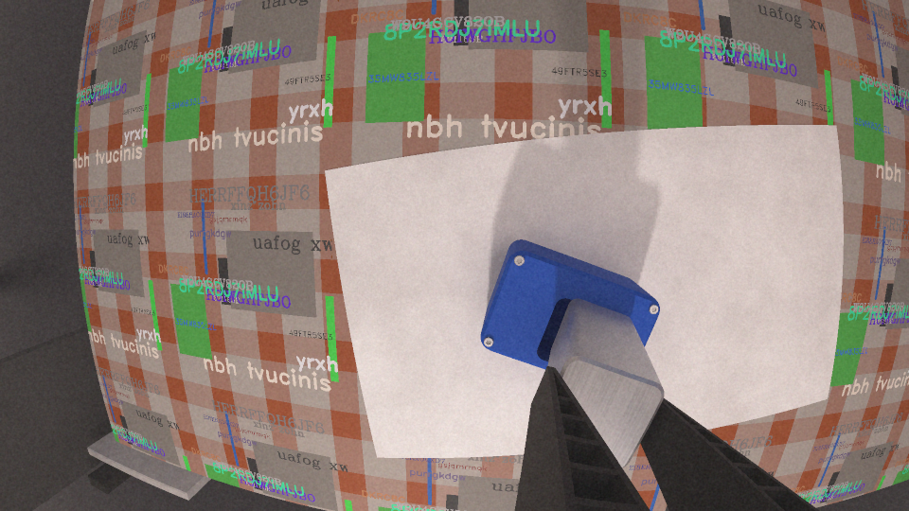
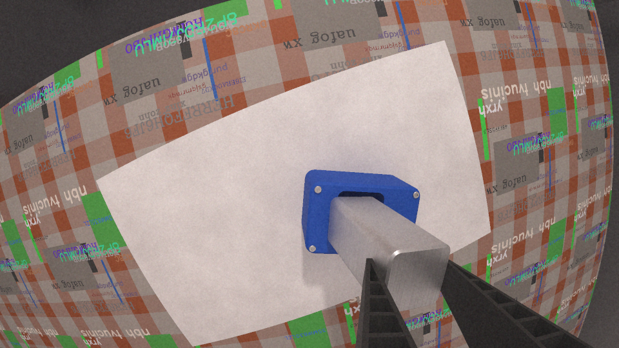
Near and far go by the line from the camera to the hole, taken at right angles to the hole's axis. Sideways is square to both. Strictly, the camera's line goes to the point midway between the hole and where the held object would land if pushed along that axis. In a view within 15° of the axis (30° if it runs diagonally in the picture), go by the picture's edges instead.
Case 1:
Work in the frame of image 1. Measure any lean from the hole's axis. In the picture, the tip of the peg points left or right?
right
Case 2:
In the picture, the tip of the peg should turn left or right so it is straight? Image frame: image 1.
left
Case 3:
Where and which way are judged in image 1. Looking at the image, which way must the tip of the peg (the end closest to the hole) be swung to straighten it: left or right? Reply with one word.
left
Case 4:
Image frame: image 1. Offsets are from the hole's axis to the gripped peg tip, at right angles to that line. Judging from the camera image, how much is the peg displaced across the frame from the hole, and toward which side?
6 mm toward the right
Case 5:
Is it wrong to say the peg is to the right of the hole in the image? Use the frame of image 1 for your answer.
No
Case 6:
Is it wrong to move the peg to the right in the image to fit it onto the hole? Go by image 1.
Yes
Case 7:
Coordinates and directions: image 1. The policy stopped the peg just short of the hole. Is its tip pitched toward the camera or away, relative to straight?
Its tip is pitched away from the camera.
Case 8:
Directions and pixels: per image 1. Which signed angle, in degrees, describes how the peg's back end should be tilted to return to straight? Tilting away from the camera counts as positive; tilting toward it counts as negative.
+6°
